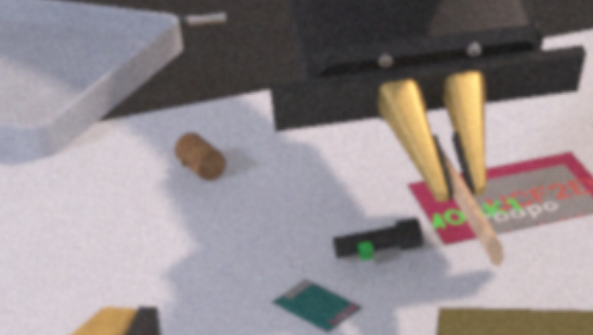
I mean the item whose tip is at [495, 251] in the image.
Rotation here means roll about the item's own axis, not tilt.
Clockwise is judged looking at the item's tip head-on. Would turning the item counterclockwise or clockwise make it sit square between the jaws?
Clockwise
